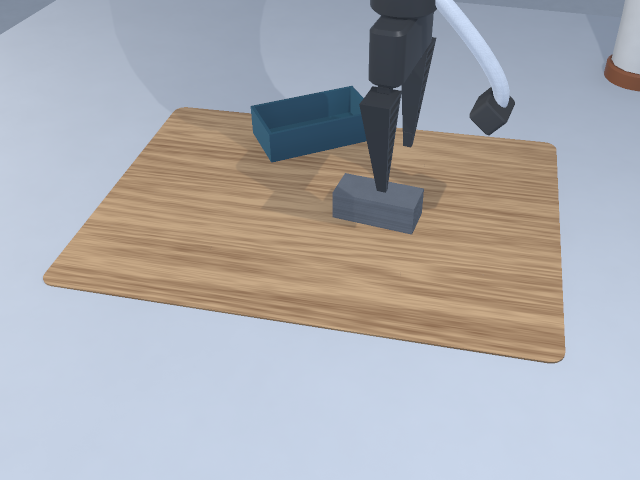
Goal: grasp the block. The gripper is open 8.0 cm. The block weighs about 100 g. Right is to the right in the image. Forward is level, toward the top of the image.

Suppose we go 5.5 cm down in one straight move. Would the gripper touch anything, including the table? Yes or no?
No
